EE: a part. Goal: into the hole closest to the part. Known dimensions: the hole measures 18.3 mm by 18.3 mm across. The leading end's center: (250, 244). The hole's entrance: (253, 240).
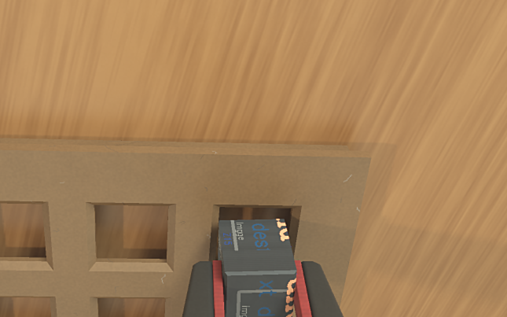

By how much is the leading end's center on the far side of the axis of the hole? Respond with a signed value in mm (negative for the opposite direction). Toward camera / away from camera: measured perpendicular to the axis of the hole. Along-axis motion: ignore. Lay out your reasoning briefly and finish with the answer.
Leading end at (250, 244), hole at (253, 240)
Gap along the axis ≈ 0.3 mm
Pushed straight in, it lands at (249, 243)
Its miss has a component of 2.7 px farther from the camera
Scale that way ≈ 3.05 px/mm
Offset = 2.7 / 3.05 = 0.9 mm
Answer: 0.9
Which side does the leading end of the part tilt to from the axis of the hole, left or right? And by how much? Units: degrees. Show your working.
Leading end at (250, 244)
20 mm back along its center line: (259, 299)
If it were straight, that would be at (259, 300)
The difference has a component of 0.3 px right
At about 4.38 px/mm, that's 0.3 / 4.38 = 0.1 mm
Its back end leans asin(0.1 / 20) = 0° that way
Answer: 0 deg
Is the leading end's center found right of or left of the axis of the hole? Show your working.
Leading end at (250, 244), hole at (253, 240)
Gap along the axis ≈ 0.3 mm
Pushed straight in, it lands at (249, 243)
Its miss has a component of 4.1 px left
Scale that way ≈ 3.94 px/mm
Offset = 4.1 / 3.94 = 1.0 mm
Answer: left
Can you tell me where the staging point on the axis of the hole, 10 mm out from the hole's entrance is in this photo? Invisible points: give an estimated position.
(258, 266)
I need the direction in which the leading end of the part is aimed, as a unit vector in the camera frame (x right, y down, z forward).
[-0.04, -0.49, 0.87]
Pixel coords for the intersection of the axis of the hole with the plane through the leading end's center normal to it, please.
(253, 240)
